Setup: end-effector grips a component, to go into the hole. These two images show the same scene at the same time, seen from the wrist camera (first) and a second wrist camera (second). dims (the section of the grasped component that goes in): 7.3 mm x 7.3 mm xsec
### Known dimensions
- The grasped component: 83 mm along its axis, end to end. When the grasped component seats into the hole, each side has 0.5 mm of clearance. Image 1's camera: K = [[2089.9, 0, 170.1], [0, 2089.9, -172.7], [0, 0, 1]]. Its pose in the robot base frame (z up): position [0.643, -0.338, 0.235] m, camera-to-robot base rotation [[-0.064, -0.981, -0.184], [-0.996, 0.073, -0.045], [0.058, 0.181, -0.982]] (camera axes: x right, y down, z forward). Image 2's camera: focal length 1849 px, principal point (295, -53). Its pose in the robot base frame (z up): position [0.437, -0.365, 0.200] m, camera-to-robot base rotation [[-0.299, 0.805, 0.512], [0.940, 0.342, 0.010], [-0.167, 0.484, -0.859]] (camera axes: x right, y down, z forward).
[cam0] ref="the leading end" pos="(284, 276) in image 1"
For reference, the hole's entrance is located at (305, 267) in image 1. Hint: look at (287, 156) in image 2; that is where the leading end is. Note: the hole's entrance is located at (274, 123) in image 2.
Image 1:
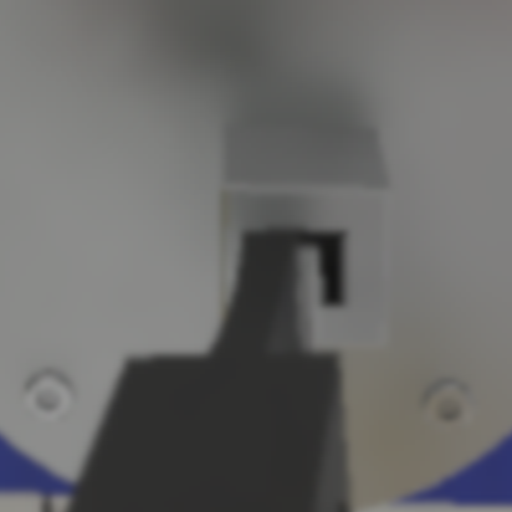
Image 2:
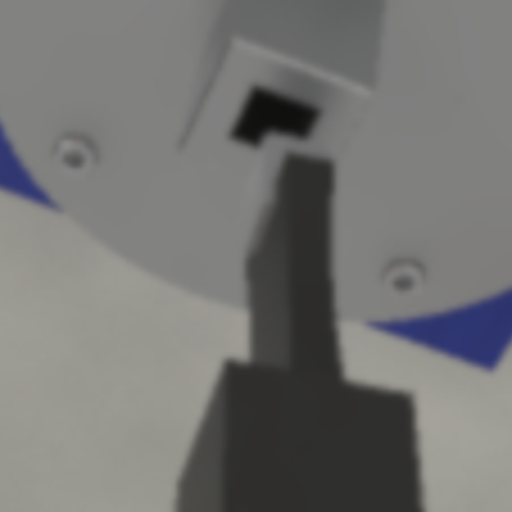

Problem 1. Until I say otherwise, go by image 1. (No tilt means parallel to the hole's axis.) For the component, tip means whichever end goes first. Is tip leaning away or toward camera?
away

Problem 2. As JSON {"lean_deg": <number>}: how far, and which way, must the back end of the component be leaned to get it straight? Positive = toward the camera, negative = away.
{"lean_deg": -2}

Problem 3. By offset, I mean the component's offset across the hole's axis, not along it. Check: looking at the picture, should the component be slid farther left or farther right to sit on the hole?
Farther right

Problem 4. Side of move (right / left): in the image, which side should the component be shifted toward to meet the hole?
Right

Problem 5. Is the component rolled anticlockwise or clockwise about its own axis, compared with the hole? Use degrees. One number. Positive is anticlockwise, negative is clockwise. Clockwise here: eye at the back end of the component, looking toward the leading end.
6

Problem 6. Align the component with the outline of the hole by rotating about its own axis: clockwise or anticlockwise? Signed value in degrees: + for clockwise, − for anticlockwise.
6
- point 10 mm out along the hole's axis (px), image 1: (309, 307)
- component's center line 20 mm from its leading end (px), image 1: (264, 358)
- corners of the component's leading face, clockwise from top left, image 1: (256, 252), (308, 251), (312, 301), (260, 302)
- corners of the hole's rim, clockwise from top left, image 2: (253, 82), (323, 109), (295, 164), (226, 137)
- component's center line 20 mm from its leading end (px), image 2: (290, 287)
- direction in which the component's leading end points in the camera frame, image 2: [-0.02, -0.57, 0.82]
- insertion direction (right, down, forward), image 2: [0.09, -0.51, 0.85]
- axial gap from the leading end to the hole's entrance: 4.0 mm
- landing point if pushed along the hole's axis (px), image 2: (291, 134)
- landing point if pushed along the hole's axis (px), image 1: (283, 261)
